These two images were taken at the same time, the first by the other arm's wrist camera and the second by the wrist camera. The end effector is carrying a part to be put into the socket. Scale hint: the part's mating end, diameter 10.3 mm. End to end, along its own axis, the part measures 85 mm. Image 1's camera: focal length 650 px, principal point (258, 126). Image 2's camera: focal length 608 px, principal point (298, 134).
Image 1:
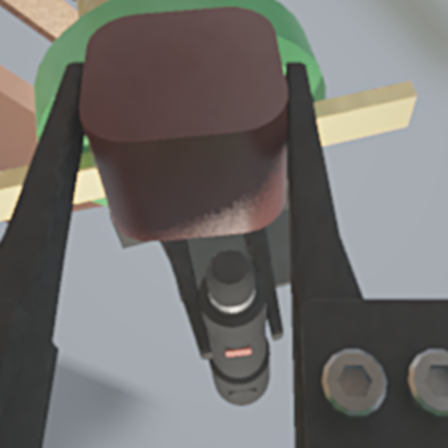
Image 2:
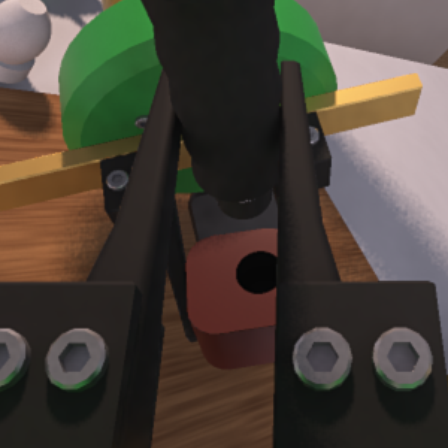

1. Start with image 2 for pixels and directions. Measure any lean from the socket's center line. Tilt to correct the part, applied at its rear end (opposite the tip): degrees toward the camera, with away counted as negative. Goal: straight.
-8°
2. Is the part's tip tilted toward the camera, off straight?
No.
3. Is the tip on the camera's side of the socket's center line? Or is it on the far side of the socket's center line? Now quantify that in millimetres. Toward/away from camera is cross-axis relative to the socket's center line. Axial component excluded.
Camera's side, 5.7 mm
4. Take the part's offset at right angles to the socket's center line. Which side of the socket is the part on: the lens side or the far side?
the lens side
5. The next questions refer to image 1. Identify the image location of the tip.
(229, 267)
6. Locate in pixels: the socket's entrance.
(221, 171)
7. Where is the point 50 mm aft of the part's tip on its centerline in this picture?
(237, 341)
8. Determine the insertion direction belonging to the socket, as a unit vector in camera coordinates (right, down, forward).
[-0.02, -0.69, -0.72]
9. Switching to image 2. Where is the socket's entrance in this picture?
(259, 272)
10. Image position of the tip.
(245, 200)
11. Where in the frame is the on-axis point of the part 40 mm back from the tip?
(221, 62)
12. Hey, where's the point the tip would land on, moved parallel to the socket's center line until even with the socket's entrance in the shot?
(261, 294)
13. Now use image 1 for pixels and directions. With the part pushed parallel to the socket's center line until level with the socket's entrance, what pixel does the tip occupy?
(217, 144)
